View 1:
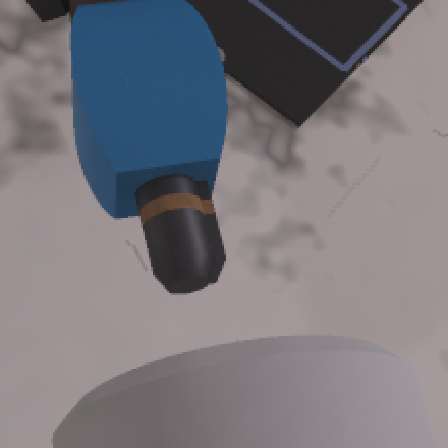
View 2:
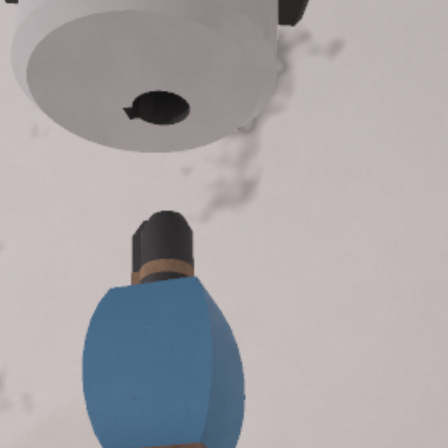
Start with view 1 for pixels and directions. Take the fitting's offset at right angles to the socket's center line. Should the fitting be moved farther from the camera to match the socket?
No
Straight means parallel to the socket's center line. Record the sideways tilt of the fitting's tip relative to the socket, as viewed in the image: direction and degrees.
Right, 3°
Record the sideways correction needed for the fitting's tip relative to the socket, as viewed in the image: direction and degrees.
Left, 3°
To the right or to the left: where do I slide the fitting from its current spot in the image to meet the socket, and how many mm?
To the right, 1.0 mm
